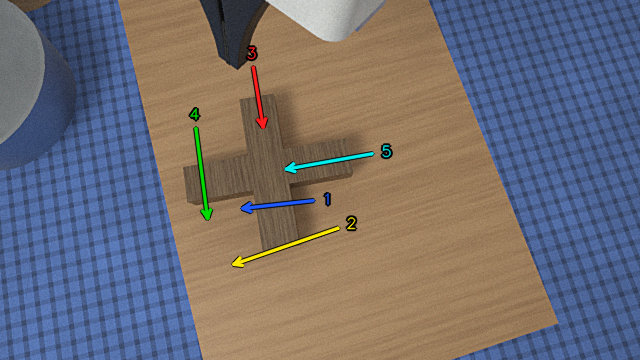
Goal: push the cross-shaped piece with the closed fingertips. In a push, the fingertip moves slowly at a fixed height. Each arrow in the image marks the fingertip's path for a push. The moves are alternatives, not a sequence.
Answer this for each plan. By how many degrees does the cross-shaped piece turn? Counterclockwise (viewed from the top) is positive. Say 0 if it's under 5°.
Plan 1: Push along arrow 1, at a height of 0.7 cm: -37
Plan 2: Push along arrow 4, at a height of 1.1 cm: 33
